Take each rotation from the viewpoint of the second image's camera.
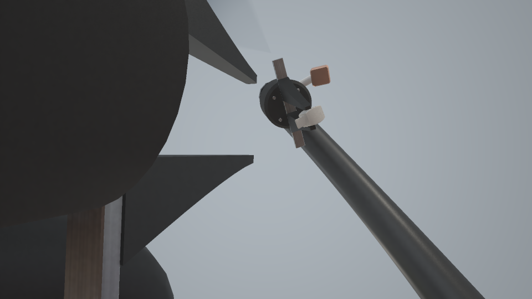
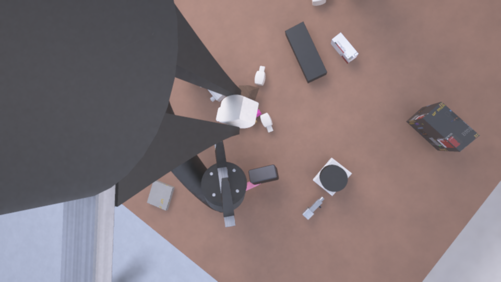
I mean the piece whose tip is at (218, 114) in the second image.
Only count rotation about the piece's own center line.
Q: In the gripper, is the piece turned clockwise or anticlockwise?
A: Clockwise
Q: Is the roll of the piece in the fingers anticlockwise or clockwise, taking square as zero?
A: Clockwise
